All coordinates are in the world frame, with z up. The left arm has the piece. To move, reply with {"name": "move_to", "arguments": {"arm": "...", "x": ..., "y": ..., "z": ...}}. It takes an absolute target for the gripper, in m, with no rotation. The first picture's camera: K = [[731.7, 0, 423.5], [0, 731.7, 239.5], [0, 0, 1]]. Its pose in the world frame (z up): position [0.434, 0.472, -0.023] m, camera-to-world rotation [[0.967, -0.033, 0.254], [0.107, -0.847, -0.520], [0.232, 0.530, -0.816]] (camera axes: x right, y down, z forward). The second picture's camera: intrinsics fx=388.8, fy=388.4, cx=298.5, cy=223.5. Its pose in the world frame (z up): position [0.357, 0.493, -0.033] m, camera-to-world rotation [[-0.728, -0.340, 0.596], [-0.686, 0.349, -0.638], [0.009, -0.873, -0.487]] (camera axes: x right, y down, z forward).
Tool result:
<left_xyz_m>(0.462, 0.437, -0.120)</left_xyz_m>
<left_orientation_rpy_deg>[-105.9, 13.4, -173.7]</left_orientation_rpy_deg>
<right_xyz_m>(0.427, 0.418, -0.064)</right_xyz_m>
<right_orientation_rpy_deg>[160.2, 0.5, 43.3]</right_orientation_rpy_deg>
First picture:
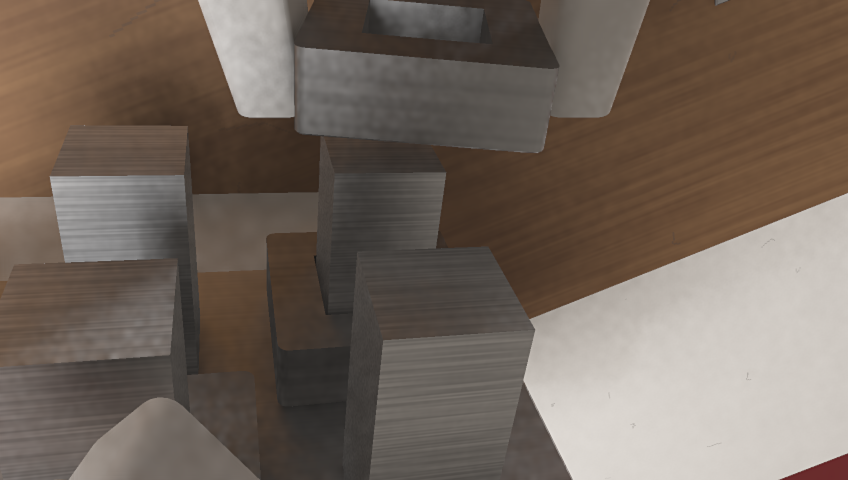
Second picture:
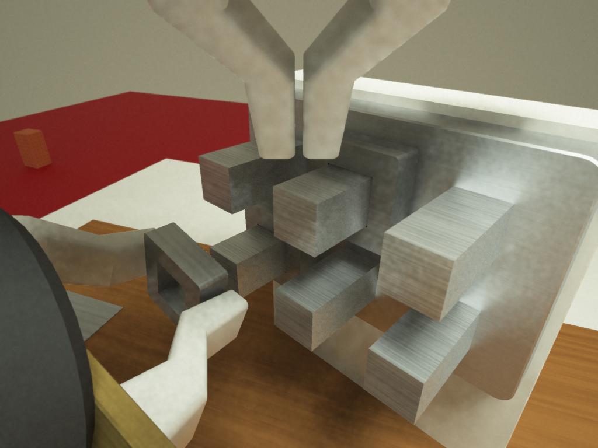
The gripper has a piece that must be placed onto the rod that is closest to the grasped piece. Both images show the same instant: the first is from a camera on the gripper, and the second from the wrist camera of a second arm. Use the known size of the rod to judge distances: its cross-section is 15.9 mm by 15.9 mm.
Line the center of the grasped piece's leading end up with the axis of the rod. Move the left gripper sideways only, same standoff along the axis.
{"name": "move_to", "arguments": {"arm": "left", "x": 0.457, "y": 0.437, "z": -0.120}}
